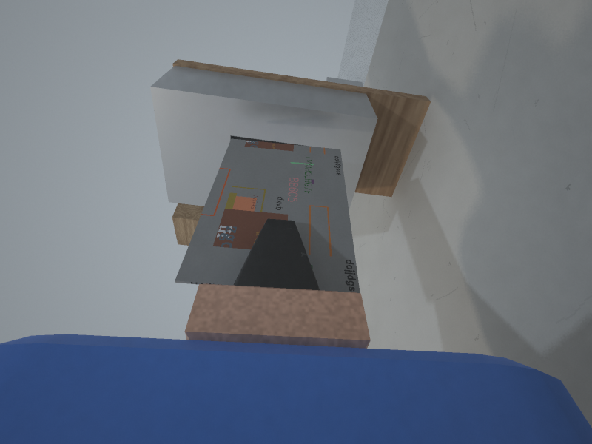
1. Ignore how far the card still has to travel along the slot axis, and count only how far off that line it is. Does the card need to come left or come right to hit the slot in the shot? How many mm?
Left, 2.5 mm
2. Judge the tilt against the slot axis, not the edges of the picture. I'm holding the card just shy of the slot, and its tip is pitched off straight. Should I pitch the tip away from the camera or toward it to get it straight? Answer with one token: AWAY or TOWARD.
AWAY
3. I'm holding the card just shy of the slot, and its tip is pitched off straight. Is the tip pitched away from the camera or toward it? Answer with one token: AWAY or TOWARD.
TOWARD
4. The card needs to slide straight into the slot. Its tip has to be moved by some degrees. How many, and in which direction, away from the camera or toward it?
2 degrees, away from the camera.
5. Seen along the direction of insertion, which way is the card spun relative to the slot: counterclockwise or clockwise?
It's spun counterclockwise.
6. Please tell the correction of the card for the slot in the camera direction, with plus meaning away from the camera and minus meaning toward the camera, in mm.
+8.7 mm
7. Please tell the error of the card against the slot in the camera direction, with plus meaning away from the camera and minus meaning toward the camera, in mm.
-8.7 mm
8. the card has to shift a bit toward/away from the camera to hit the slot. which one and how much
away, 8.7 mm
